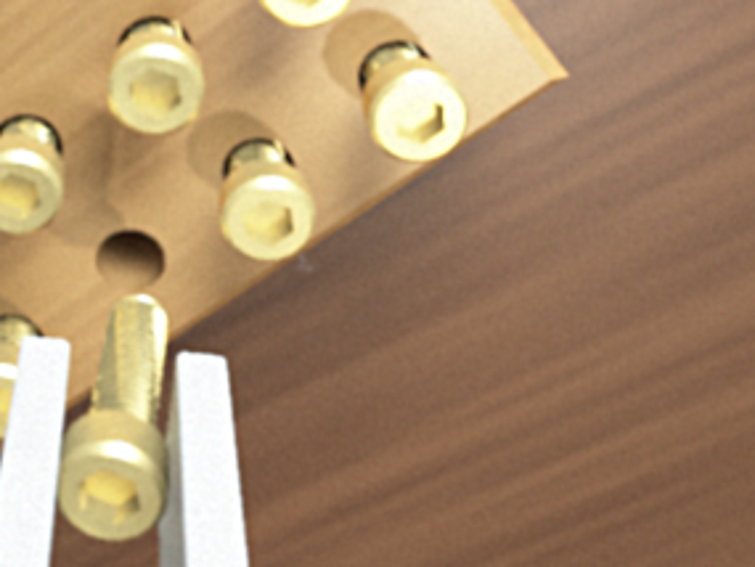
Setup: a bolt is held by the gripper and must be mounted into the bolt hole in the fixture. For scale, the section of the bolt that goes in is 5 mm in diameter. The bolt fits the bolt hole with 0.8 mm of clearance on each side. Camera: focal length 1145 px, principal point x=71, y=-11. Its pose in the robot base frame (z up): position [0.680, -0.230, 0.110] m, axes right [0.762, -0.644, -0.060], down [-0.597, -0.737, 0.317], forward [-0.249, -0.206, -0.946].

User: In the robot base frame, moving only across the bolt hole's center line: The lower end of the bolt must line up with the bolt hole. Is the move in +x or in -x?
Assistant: -x
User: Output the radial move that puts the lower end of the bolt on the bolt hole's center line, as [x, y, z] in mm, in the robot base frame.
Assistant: [-1.2, -0.2, 0.0]
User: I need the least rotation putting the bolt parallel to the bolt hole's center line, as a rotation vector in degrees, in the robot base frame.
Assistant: [5, 2, 0]
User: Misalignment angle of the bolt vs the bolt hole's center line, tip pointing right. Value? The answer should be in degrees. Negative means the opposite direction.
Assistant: 5
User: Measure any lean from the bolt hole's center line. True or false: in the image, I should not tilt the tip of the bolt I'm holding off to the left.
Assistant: False
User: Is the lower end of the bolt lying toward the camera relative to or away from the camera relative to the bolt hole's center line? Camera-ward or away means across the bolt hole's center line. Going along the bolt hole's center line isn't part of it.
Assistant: Toward
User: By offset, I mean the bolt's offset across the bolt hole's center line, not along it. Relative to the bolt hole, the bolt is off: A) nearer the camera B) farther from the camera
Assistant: A
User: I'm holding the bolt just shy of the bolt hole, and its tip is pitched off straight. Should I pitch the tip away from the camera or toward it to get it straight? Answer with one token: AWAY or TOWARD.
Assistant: TOWARD
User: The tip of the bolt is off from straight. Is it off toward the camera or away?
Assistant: away
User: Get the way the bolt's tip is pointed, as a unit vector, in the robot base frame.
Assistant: [0.04, -0.08, -1.00]
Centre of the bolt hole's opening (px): x=130, y=260
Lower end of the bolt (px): x=138, y=319
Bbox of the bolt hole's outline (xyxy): [95, 229, 166, 291]
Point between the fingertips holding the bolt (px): x=115, y=417
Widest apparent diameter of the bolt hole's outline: 71 px
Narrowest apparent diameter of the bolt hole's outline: 61 px
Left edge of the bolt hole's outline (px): x=95, y=259
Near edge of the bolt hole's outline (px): x=131, y=229
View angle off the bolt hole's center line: 32°
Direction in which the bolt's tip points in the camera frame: [0.15, -0.28, 0.95]
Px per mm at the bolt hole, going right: 10.8
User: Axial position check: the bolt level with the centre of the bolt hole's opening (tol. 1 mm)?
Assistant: No
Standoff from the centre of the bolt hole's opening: 11 mm
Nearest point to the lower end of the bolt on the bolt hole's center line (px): x=129, y=328
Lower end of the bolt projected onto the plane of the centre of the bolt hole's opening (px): x=138, y=252
